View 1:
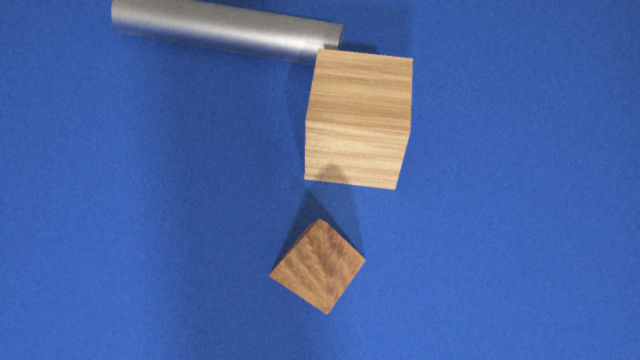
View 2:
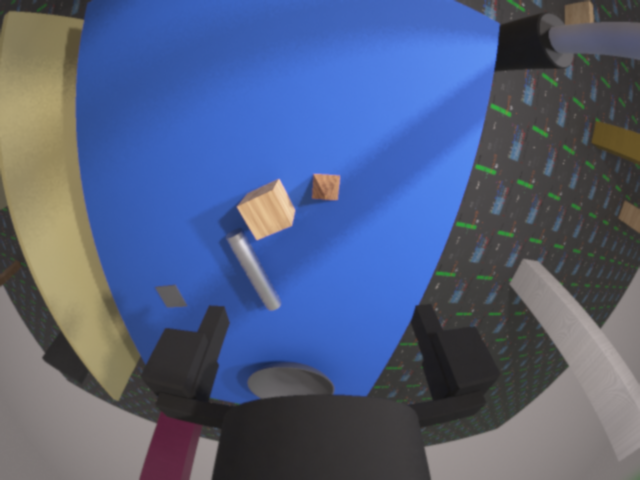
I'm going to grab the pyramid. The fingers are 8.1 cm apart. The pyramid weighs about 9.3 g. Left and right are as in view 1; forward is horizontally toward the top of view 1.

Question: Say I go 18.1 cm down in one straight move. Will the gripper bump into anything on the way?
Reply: No.
